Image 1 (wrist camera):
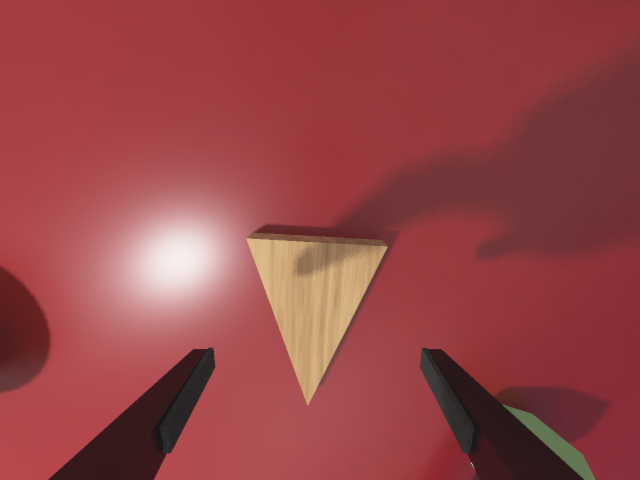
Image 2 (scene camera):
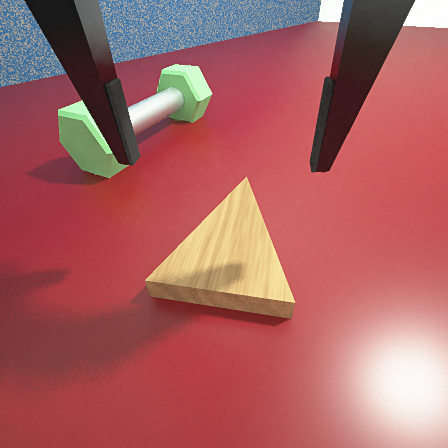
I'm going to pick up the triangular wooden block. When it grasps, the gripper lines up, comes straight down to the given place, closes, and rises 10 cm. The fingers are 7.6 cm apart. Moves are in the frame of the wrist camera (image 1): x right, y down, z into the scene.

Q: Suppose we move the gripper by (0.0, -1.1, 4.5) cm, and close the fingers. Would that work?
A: No
